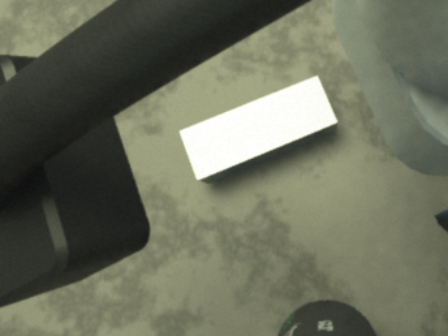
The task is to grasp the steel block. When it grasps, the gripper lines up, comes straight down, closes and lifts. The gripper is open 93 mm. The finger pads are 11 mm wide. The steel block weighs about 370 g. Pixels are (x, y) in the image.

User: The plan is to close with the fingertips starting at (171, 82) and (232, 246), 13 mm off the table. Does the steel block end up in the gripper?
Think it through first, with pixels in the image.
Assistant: Way in: clear.
The fingers overlap it by 10 mm from their tips.
Width at the pads: 26 mm
Once gripped, the pads press on it head-on.
Weight: about 370 g
Center of mass: (261, 131), 35 mm horizontally from the middle of where it's gripped
The pads can hold that.
Answer: Yes
